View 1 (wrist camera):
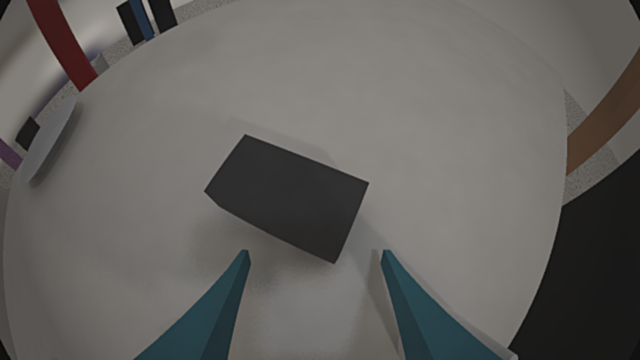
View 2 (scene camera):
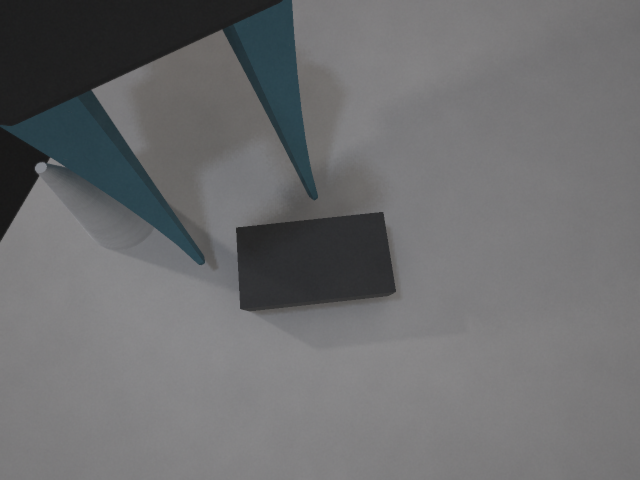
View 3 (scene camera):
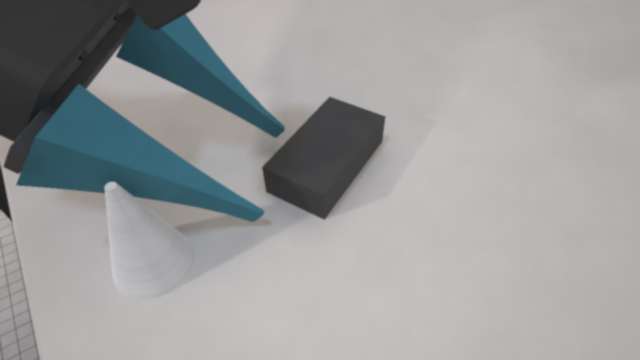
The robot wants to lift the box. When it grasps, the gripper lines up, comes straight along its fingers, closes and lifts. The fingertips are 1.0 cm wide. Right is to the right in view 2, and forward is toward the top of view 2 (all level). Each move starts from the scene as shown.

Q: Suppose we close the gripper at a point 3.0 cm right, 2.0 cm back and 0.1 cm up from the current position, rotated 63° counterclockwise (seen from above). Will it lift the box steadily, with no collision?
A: Yes

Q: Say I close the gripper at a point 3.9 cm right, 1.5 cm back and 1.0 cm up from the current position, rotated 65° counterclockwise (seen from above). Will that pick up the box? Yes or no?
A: Yes

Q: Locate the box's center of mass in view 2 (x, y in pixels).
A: (314, 262)

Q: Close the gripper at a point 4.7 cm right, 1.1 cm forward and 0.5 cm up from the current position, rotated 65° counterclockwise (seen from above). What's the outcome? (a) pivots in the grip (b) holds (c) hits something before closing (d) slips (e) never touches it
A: c

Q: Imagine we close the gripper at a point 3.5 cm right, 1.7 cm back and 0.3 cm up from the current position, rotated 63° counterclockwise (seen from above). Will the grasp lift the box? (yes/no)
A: yes

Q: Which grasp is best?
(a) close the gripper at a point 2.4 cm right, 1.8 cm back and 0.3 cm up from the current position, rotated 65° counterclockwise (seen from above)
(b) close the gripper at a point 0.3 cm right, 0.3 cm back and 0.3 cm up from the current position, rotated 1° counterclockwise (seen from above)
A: (a)

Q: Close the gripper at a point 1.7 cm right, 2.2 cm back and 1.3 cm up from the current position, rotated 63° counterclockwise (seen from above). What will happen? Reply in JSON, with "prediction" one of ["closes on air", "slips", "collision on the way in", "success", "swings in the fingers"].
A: {"prediction": "success"}

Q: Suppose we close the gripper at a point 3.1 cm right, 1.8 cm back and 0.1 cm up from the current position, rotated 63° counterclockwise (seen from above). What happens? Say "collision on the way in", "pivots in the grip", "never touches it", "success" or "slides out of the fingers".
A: success

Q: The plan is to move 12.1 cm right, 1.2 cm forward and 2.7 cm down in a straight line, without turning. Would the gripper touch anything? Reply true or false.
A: true
